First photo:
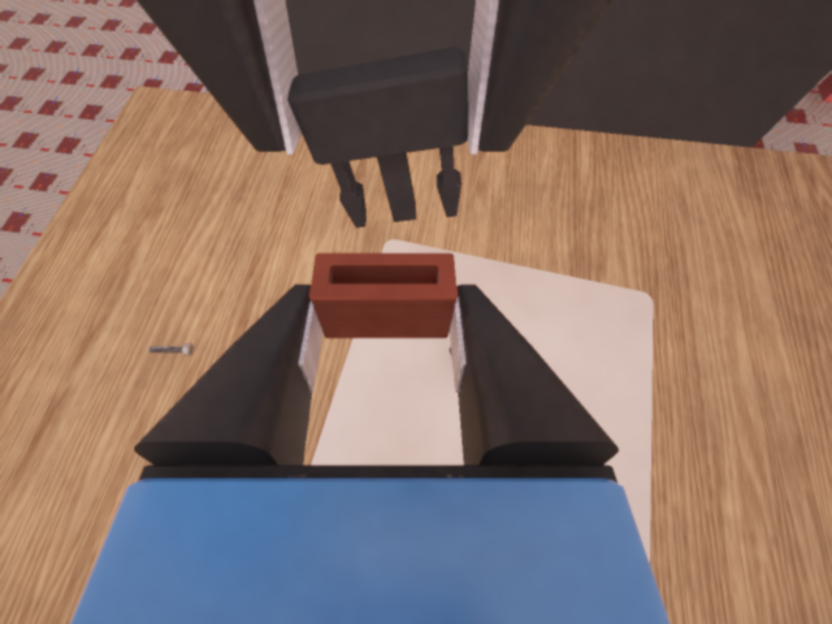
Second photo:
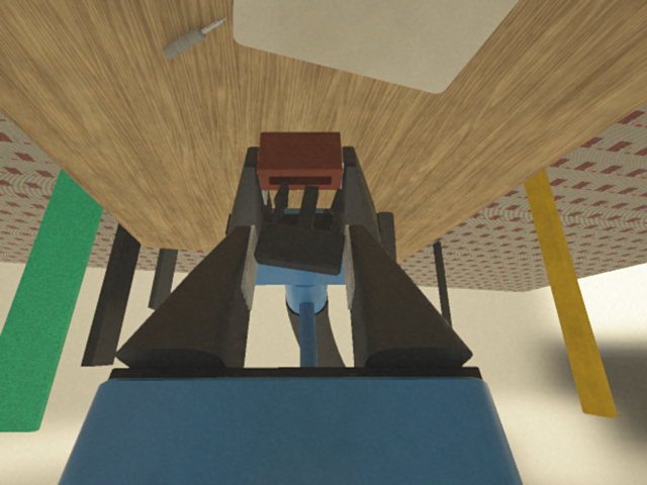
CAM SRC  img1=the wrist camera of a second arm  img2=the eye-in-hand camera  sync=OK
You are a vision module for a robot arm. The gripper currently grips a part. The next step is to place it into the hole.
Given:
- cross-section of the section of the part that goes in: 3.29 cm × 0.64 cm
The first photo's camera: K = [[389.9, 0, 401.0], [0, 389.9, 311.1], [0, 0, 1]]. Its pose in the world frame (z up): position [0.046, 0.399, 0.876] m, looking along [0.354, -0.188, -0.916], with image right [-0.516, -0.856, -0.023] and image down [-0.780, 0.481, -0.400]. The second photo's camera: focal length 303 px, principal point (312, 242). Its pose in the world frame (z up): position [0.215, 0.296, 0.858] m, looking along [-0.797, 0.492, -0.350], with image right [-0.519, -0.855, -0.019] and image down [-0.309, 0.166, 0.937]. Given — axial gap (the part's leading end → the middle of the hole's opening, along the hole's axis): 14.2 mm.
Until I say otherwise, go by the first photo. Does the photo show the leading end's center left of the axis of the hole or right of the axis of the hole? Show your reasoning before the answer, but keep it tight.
Leading end at (405, 214), hole at (384, 274)
Gap along the axis ≈ 14.2 mm
Pushed straight in, it lands at (404, 245)
Its miss has a component of 21.6 px right
Scale that way ≈ 3.19 px/mm
Offset = 21.6 / 3.19 = 6.8 mm
Answer: right

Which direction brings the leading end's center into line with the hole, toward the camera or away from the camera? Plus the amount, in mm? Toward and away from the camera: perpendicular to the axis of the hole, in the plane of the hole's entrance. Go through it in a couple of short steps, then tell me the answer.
The first photo: leading end at (405, 214), hole at (384, 274)
The second photo: leading end at (312, 189), hole at (300, 180)
Let g be the gap along the axis, d the offset away from the first photo's camera, and s the offset to the right in the first photo
s ≈ 6.8 mm
In the first photo it looks 17.0 mm out along the axis: 0.58 g + 0.81 d - 0.04 s = 17.0
In the second photo it looks 3.9 mm out along the axis: 0.78 g - 0.62 d - 0.05 s = 3.9
Solving: g = 14.3 mm, d = 11.1 mm
Answer: 11.1 mm toward

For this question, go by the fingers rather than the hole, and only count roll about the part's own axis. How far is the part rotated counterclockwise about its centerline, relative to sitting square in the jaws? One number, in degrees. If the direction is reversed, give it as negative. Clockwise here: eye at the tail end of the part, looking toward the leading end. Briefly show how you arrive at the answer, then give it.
Across its leading end, its midline runs from (355, 220) to (456, 207)
Square in the fingers, that would run from (355, 220) to (456, 207)
So it's rolled about 0°
Answer: 0

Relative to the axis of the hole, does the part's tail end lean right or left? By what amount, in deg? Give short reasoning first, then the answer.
Leading end at (405, 214)
30 mm back along its center line: (384, 119)
If it were straight, that would be at (406, 117)
The difference has a component of 22.2 px left
At about 4.48 px/mm, that's 22.2 / 4.48 = 5.0 mm
Its tail end leans asin(5.0 / 30) = 10° that way, so its leading end points right
Answer: 10° left
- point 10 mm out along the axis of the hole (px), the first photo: (382, 253)
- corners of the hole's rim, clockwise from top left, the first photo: (330, 265), (438, 265), (439, 284), (327, 284)
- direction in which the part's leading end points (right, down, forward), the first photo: [0.17, 0.49, 0.85]
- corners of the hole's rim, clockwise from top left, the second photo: (267, 176), (332, 176), (331, 184), (269, 184)
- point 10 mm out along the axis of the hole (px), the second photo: (299, 196)
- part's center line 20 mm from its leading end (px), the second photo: (305, 224)
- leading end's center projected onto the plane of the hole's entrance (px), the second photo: (312, 166)

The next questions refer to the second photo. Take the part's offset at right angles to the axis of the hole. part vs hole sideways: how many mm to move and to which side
6.1 mm, left

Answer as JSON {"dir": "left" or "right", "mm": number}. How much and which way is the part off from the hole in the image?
{"dir": "right", "mm": 6.1}

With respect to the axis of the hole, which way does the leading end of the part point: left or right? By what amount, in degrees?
10° right

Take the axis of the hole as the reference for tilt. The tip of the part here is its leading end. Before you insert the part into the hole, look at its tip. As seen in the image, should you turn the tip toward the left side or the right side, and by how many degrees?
The left side, 10 degrees
